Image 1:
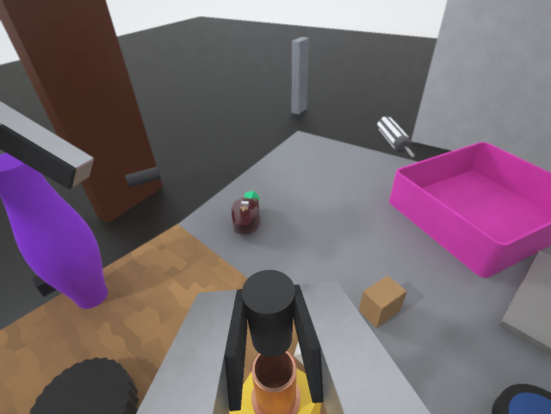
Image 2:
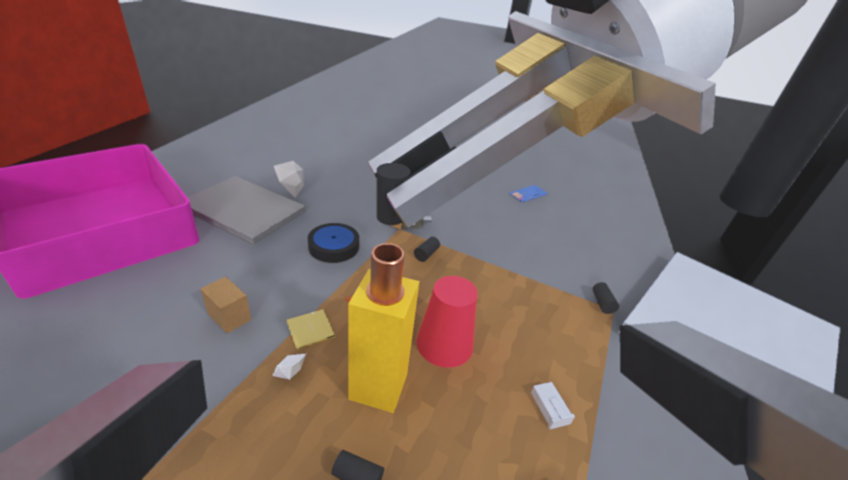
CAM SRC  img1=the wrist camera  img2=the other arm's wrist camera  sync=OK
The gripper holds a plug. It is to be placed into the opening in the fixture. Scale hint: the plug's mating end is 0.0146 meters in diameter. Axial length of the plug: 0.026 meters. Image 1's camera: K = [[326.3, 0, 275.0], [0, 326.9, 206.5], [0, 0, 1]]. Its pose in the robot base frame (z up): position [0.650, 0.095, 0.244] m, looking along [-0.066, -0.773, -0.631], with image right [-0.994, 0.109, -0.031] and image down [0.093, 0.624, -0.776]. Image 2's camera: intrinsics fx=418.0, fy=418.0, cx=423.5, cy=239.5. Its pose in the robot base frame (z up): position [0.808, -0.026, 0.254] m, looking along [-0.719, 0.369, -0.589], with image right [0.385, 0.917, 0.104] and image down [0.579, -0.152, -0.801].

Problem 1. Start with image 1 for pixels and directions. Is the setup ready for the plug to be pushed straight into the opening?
Yes. It's lined up and straight, so push it straight in.
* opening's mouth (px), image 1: (273, 367)
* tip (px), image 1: (272, 337)
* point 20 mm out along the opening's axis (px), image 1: (271, 340)
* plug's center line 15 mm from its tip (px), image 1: (270, 311)
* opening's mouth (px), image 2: (388, 252)
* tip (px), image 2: (390, 217)
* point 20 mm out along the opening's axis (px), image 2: (390, 221)
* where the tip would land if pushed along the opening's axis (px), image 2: (388, 252)
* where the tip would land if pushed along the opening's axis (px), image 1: (274, 367)
